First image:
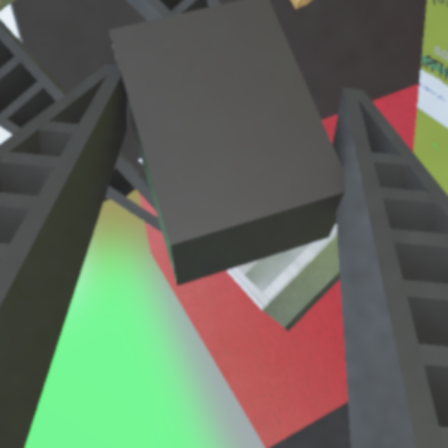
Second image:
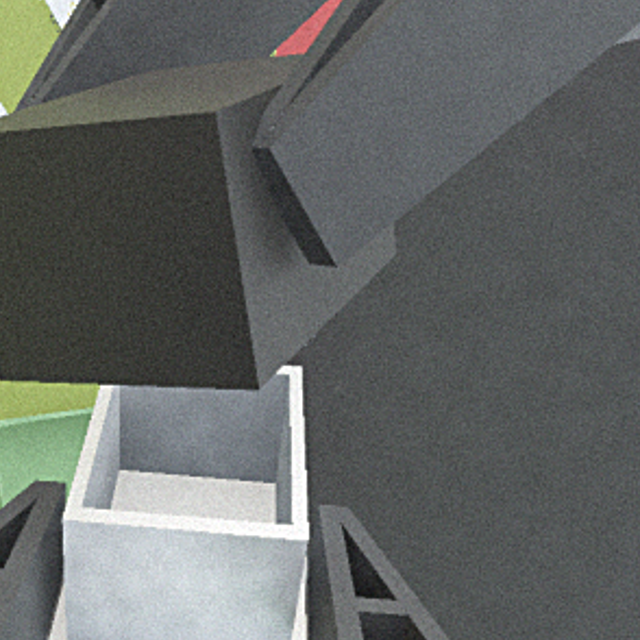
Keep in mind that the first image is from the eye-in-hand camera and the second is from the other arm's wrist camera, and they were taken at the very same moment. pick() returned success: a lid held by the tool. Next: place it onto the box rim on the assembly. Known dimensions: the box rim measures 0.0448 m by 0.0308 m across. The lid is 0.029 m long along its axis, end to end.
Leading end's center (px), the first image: (221, 164)
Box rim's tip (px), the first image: (231, 174)
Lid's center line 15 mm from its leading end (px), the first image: (222, 136)
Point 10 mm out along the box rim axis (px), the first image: (221, 160)
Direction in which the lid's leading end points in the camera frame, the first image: [-0.07, 0.49, 0.87]
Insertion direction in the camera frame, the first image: [0.20, 0.43, 0.88]
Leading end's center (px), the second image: (215, 313)
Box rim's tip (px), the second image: (197, 433)
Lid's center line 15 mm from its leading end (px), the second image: (195, 201)
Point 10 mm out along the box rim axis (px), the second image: (202, 371)
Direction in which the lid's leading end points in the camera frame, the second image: [0.14, 0.86, 0.49]
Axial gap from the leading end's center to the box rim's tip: 16.9 mm
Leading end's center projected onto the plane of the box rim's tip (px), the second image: (207, 418)
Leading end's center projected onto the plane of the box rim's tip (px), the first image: (238, 187)

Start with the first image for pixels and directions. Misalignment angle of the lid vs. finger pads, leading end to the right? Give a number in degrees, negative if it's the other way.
0

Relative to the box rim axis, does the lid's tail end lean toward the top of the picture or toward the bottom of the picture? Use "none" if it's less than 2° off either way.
Up

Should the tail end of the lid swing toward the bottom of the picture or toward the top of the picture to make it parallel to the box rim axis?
Down

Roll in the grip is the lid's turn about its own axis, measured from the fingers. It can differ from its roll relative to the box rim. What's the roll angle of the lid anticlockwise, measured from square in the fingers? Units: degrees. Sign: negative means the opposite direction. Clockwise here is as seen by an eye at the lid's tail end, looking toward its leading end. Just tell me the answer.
23

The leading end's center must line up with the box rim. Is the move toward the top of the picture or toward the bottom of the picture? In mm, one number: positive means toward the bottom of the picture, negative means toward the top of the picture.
-3.9

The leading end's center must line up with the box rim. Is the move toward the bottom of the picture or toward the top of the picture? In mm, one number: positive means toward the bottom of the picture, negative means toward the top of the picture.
-3.9

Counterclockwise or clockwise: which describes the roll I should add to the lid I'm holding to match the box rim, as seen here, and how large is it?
Counterclockwise, 23°.

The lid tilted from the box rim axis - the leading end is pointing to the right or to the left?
Left

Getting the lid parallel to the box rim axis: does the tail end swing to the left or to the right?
Left

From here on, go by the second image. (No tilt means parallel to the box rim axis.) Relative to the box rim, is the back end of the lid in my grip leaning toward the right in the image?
No
